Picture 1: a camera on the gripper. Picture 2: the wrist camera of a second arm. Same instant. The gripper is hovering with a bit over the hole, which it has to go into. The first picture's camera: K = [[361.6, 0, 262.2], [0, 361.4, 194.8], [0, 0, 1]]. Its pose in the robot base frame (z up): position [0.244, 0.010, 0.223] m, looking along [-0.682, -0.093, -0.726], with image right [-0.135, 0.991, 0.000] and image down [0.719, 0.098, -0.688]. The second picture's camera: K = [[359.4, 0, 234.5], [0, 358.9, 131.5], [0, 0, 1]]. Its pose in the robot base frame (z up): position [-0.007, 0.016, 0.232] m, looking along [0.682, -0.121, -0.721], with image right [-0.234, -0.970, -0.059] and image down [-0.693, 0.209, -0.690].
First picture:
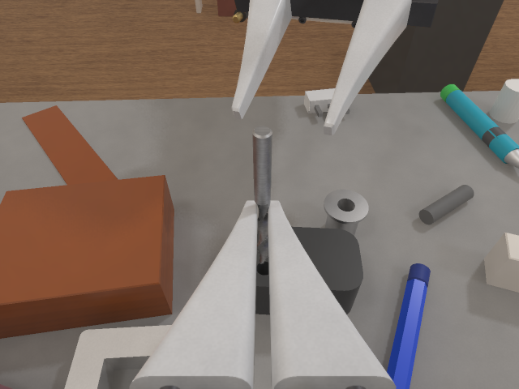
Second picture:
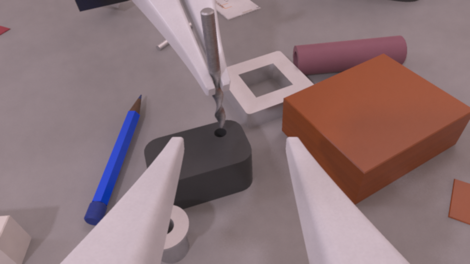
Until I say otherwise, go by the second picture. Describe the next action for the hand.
Move the bit 1.1 mm left. Then push it straight in.
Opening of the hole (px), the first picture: [264, 268]
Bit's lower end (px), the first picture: [262, 258]
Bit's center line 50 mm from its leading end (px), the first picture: [262, 184]
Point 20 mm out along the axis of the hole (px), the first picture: [264, 244]
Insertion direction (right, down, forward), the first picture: [0.00, 0.69, 0.73]
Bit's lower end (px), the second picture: [221, 124]
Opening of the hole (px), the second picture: [220, 132]
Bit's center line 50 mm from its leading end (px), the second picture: [212, 55]
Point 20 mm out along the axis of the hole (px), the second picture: [217, 109]
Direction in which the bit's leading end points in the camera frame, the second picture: [0.06, 0.69, 0.72]
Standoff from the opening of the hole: 7.5 mm
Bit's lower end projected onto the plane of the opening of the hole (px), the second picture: [222, 132]
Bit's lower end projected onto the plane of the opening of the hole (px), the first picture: [262, 267]

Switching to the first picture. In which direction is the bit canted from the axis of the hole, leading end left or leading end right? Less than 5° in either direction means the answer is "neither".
neither

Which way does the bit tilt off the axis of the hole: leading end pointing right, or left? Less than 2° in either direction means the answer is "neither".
neither
